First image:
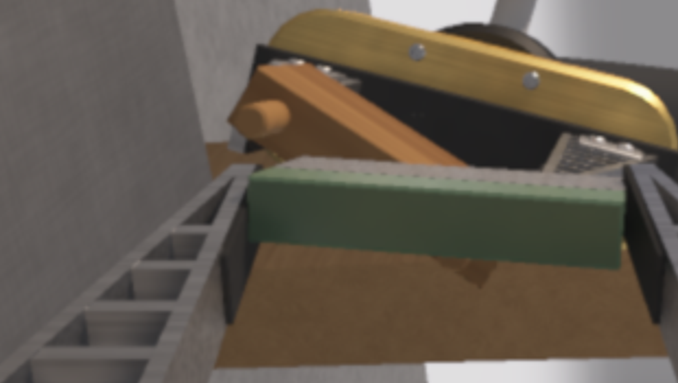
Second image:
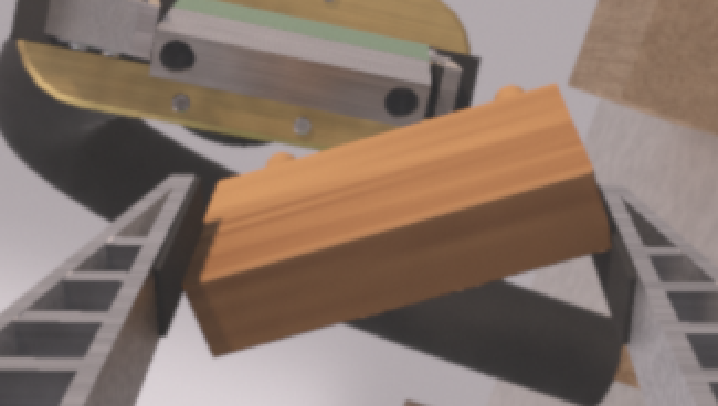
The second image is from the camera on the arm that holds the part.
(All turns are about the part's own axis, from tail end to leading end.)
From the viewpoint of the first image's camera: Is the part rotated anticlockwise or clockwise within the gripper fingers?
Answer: Clockwise
